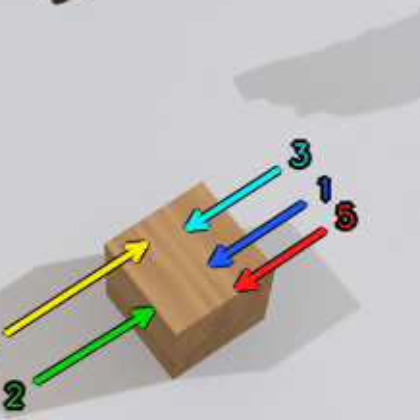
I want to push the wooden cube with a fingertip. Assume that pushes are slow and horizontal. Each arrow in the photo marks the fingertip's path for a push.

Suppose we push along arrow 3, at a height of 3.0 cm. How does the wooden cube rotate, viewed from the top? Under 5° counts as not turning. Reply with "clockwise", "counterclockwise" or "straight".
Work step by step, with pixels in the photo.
The push goes from (277, 170) to (188, 227).
In the photo, it goes mostly left.
The center of mass is at (187, 282). Projected to the push's height, it's at (187, 273).
The push's line passes above the center of mass.
Pushing left, above the center of mass, turns it counterclockwise.
Answer: counterclockwise
